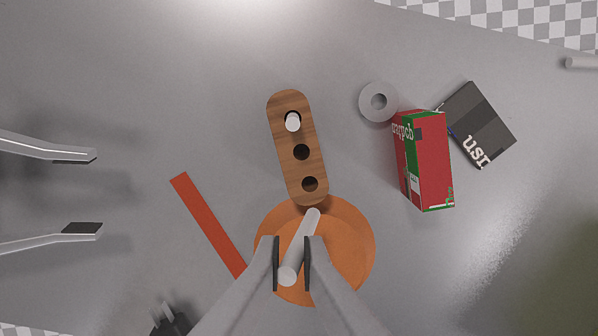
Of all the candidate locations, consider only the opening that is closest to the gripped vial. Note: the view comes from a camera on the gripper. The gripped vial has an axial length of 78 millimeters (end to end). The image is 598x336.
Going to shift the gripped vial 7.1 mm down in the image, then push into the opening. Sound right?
No. That move goes the wrong way. Swing the gripped vial's tail end 10.8 degrees right, pivoting on its leading end. Shift the gripped vial 7.1 mm up in the image. Then guide it straight in.

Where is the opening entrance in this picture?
(309, 184)

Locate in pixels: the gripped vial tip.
(313, 213)

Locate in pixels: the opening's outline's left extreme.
(301, 184)

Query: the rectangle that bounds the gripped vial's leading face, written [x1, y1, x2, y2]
[307, 207, 319, 220]

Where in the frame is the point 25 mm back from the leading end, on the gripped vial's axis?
(307, 228)

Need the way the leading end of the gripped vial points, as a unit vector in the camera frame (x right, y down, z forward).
[0.17, -0.19, 0.97]

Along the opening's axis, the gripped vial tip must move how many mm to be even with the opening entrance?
Can't tell exactly when looking along the axis: about 32 to 59 mm. A look from the side would help.

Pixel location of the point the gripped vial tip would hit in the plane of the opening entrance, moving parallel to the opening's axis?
(310, 194)
